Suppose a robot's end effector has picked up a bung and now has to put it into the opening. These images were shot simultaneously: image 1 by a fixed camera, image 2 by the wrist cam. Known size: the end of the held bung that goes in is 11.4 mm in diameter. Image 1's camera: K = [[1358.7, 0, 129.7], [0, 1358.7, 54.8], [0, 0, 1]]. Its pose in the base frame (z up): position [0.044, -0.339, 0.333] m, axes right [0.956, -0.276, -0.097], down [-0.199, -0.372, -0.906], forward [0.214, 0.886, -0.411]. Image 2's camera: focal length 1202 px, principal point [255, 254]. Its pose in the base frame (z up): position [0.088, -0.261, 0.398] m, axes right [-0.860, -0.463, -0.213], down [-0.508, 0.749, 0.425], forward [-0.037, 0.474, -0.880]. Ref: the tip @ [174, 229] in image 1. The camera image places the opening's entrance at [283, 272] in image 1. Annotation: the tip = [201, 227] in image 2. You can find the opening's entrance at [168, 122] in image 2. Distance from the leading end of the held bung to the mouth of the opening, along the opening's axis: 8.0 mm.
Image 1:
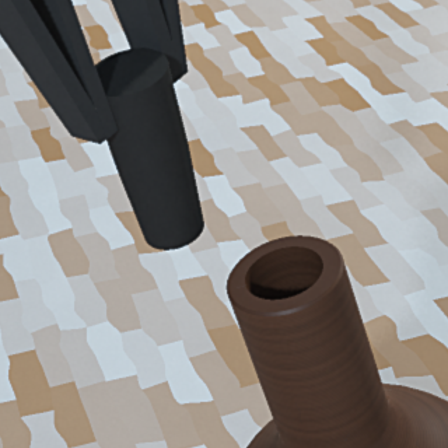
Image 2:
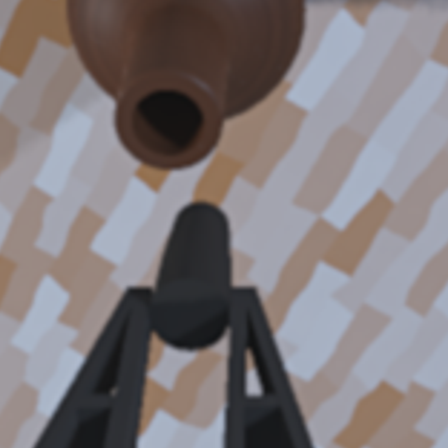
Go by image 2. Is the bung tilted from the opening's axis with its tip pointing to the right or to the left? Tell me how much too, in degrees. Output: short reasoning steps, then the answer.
Tip at [201, 227]
20 mm back along its center line: [193, 283]
If it were straight, that would be at [195, 294]
The difference has a component of 2.7 px to the left
At about 6.57 px/mm, that's 2.7 / 6.57 = 0.4 mm
Its back end leans asin(0.4 / 20) = 1° that way, so its tip points to the right
Answer: Right, 1°
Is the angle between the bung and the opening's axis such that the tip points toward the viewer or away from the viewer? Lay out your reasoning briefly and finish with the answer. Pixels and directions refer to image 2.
If it were straight, the bung would be seen about 31° from end-on
It's seen about 26° from end-on
Its back end leans 31 - 26 = 5° toward the viewer, so its tip points away from the viewer
Answer: Away
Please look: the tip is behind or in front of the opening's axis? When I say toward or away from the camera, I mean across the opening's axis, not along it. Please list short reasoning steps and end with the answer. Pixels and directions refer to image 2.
Image 2: tip at [201, 227], opening at [168, 122]
Image 1: tip at [174, 229], opening at [283, 272]
Let g be the gap along the axis, d the offset away from image 2's camera, and s the offset to the right in image 2
s ≈ 7.7 mm
In image 2 it looks 16.0 mm out along the axis: 0.44 g + 0.9 d - 0.04 s = 16.0
In image 1 it looks 11.5 mm out along the axis: 0.79 g + 0.52 d - 0.31 s = 11.5
Solving: g = 8.3 mm, d = 14.0 mm
Answer: Behind
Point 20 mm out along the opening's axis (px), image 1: [247, 166]
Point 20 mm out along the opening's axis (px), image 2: [158, 181]
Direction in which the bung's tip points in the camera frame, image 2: [0.02, -0.45, 0.89]
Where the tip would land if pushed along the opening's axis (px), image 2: [203, 203]
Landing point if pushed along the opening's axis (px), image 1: [189, 268]
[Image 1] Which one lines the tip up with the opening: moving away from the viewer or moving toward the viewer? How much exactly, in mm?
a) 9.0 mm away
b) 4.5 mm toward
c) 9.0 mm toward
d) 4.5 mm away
c
